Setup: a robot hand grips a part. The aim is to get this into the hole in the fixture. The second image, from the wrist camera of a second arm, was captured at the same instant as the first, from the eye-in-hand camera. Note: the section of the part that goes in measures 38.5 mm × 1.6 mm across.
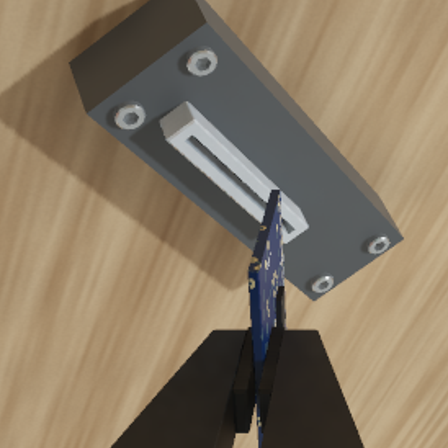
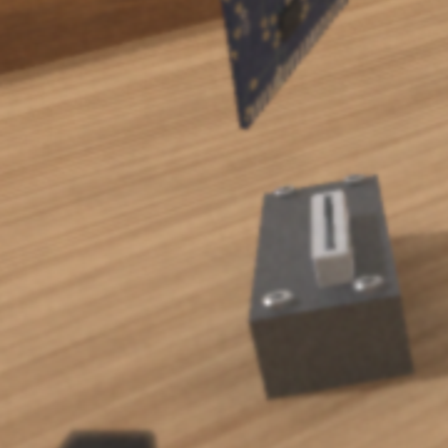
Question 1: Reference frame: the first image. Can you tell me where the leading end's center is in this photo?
(280, 290)
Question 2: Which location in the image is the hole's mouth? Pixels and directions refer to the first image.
(244, 188)
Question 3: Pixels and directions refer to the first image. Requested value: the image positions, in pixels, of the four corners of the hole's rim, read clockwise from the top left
(184, 140), (192, 134), (295, 229), (288, 234)
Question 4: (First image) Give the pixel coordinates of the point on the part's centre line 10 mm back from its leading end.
(275, 316)
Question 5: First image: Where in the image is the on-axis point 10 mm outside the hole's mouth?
(259, 221)
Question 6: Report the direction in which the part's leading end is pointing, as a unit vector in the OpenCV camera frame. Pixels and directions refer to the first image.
[0.00, -0.42, 0.91]
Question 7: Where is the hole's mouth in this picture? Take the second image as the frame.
(329, 221)
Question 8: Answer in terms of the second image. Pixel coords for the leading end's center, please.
(296, 63)
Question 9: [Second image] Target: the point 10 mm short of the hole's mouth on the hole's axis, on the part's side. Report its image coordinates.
(319, 172)
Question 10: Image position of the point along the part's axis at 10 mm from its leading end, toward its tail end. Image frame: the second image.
(292, 20)
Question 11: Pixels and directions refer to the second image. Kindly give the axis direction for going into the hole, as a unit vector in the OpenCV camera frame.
[0.14, 0.88, 0.45]
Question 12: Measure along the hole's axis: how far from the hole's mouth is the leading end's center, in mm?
32.7 mm
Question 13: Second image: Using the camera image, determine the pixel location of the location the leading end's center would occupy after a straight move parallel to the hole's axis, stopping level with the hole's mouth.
(329, 230)
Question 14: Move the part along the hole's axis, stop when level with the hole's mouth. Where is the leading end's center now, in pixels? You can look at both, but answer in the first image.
(226, 172)
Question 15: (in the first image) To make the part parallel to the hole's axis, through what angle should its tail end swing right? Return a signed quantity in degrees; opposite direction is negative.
+15
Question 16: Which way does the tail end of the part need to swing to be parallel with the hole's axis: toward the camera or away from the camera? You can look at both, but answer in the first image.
Away
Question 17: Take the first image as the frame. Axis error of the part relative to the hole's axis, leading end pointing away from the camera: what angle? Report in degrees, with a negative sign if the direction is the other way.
+30
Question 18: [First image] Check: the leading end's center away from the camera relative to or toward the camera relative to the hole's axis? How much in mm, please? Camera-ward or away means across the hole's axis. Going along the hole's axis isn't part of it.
6.2 mm toward
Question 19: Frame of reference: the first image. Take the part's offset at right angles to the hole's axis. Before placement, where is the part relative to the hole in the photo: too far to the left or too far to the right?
It's too far to the left.
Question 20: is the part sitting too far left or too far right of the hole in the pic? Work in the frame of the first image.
too far left
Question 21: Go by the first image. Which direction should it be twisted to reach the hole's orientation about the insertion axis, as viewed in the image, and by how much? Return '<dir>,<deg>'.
counterclockwise,33
